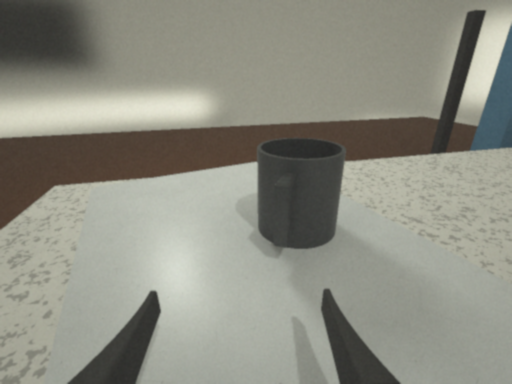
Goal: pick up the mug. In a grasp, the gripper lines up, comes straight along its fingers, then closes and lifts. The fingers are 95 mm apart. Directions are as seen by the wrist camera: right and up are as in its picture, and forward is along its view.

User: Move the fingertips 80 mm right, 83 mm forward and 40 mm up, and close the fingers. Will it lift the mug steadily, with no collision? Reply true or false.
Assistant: false

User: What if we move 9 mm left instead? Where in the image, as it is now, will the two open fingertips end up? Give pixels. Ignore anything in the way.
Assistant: (142, 301) and (305, 299)

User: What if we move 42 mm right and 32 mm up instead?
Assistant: (230, 246) and (393, 244)

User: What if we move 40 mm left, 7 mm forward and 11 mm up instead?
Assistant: (97, 277) and (253, 276)

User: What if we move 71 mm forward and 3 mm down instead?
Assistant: (189, 270) and (301, 268)

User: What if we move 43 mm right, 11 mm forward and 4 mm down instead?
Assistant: (233, 300) and (386, 299)

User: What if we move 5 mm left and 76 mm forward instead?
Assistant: (184, 265) and (294, 263)

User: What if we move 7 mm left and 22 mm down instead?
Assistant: (147, 339) and (310, 337)

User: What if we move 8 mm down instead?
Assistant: (159, 314) and (322, 313)
